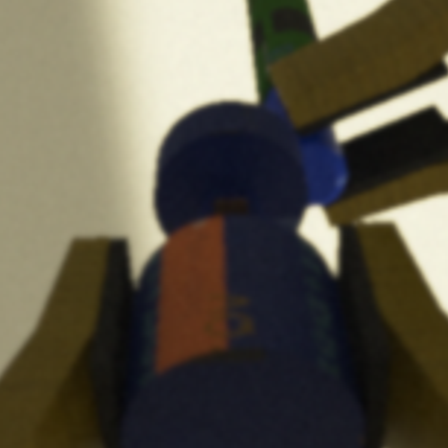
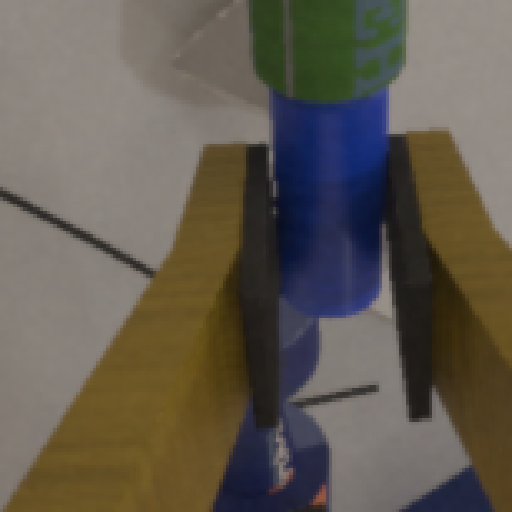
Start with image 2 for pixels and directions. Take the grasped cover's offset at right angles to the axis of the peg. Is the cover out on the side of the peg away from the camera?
Yes

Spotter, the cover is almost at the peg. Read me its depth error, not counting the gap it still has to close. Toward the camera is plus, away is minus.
-11.7 mm

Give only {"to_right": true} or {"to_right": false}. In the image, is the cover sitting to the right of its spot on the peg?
{"to_right": false}

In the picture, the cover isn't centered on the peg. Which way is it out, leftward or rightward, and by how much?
Leftward, 13.2 mm
